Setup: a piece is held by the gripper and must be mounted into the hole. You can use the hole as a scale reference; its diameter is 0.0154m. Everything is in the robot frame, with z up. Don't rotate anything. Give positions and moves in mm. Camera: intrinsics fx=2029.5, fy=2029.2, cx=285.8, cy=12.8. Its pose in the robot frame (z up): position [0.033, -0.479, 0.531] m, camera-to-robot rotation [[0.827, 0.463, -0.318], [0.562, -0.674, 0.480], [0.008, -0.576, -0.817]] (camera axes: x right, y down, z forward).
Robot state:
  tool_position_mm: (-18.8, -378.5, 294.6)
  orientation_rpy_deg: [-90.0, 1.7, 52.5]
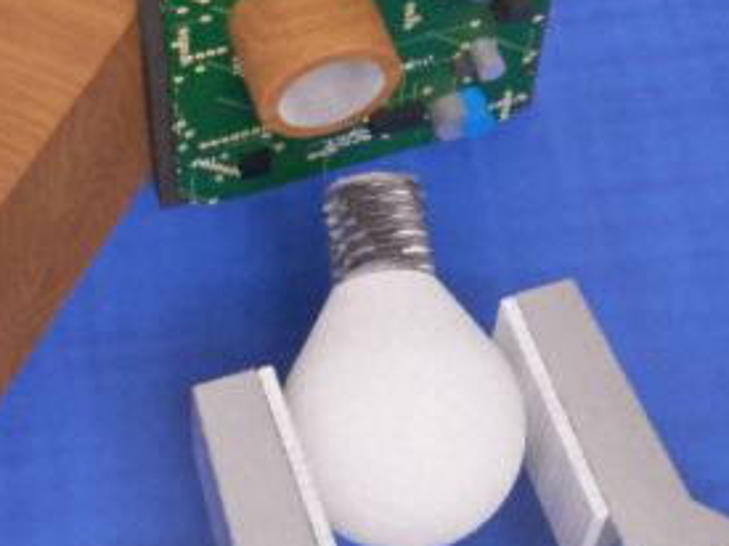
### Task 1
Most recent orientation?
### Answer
[-90.0, 1.7, 52.5]
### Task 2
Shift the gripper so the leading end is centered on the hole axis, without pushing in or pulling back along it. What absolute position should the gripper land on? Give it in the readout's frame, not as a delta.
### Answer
(-18.8, -378.5, 294.1)
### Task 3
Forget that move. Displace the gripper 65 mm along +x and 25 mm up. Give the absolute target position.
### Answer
(46.2, -378.5, 319.6)
